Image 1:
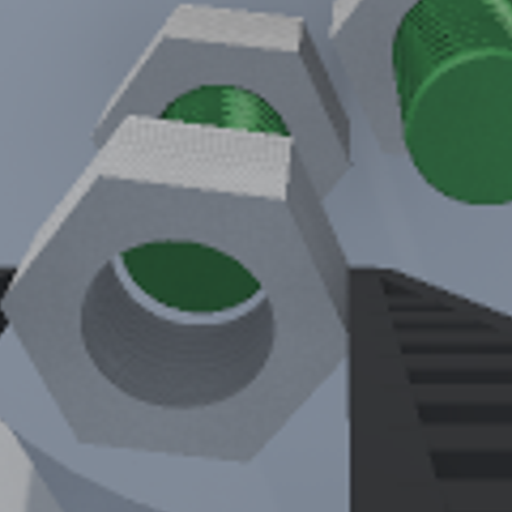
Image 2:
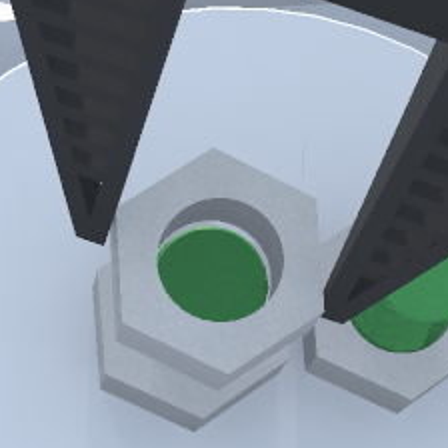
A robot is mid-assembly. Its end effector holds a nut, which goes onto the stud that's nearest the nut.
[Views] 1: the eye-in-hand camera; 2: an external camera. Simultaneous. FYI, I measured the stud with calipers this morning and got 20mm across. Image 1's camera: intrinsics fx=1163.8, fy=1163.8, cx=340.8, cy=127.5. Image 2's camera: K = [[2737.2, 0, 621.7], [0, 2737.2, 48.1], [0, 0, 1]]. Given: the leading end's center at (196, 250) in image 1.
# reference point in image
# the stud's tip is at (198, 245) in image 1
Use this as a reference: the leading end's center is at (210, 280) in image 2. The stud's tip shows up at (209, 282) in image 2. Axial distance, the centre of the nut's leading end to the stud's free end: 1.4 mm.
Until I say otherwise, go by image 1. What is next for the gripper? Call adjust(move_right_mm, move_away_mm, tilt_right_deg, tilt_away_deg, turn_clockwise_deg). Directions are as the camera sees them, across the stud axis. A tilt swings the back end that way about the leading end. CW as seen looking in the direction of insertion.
adjust(0.0, 0.0, 0, 0, 0)
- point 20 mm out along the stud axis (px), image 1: (175, 335)
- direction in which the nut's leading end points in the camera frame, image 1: [0.00, -0.37, 0.93]
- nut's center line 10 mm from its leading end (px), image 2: (216, 268)
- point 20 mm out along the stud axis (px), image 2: (221, 257)
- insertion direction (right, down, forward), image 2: [-0.24, 0.27, 0.93]
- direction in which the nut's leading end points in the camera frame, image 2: [-0.24, 0.27, 0.93]
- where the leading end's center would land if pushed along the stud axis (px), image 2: (209, 282)
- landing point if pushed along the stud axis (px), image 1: (198, 245)
